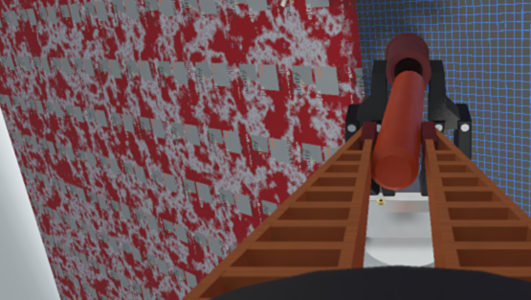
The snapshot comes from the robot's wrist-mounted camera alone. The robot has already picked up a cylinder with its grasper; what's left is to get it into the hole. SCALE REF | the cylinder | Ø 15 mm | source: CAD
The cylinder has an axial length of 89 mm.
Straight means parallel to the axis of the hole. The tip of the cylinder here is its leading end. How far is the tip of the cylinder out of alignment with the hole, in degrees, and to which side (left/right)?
4 degrees, right
